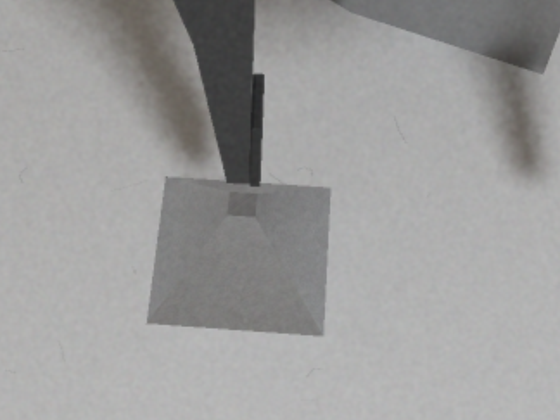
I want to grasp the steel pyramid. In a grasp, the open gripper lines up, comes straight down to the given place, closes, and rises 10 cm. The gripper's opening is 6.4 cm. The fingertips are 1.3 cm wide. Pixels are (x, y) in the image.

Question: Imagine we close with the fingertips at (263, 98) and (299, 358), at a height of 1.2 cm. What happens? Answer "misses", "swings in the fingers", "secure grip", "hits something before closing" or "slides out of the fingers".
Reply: slides out of the fingers
